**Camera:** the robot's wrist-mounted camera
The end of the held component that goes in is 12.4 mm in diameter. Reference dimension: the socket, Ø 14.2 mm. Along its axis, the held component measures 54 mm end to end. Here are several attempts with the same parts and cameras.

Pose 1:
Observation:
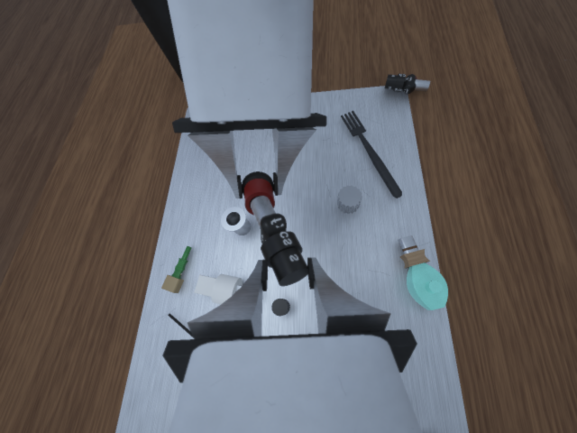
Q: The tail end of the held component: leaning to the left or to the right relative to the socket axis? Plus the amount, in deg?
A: 14° right

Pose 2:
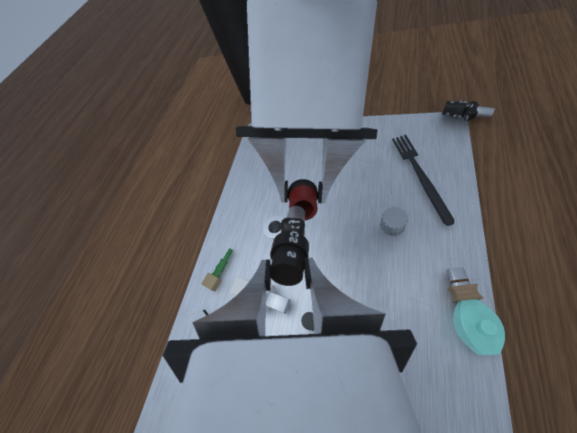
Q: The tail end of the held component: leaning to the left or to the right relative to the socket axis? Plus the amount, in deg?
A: 5° left

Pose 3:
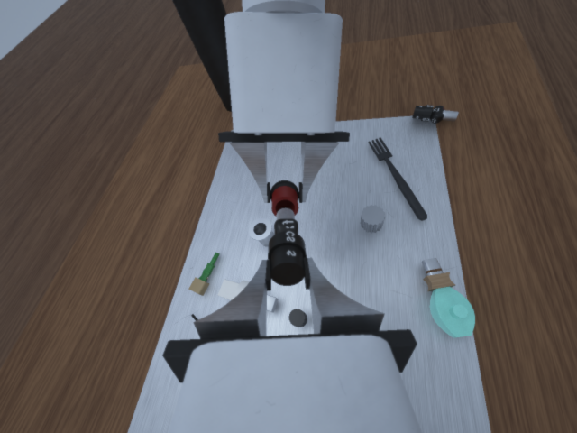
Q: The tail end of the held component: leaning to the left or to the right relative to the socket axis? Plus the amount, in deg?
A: 0°

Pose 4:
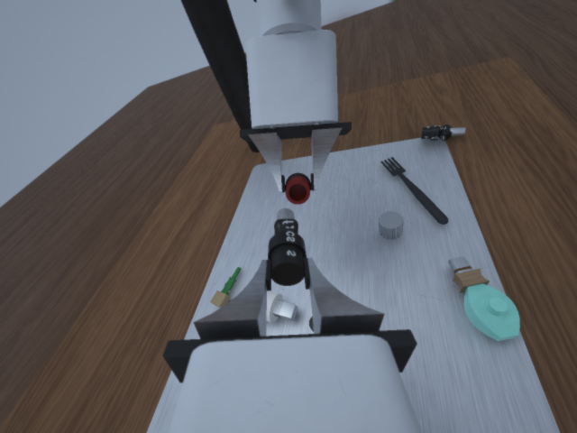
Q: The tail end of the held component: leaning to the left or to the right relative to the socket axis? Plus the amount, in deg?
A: 6° right

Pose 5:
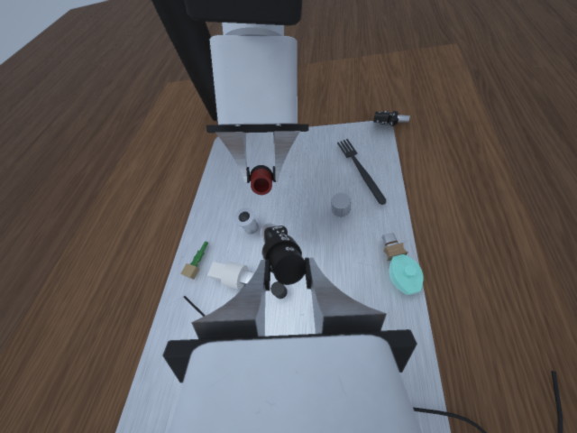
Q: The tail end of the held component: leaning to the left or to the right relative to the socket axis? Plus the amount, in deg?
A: 11° right

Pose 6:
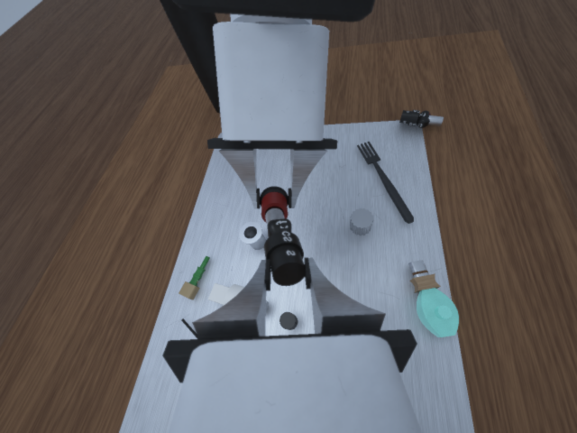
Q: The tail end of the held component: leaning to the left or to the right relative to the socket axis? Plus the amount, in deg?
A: 7° right

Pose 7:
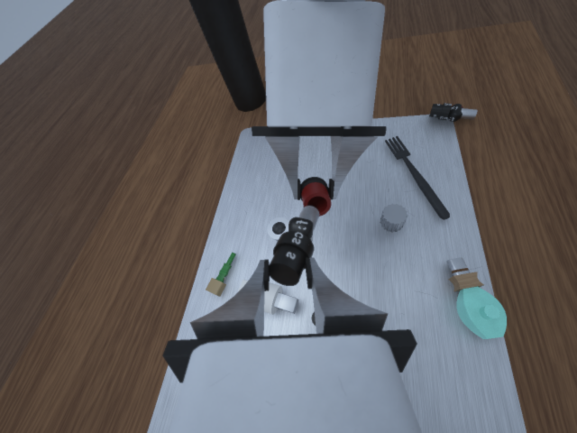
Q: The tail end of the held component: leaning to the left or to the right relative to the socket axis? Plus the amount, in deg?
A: 22° left

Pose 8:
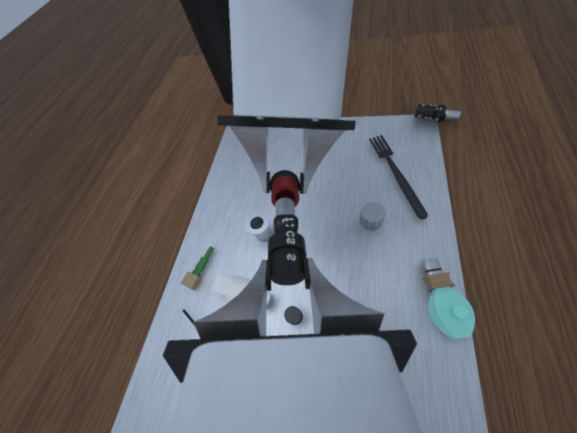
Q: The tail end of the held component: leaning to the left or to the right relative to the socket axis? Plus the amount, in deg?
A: 0°
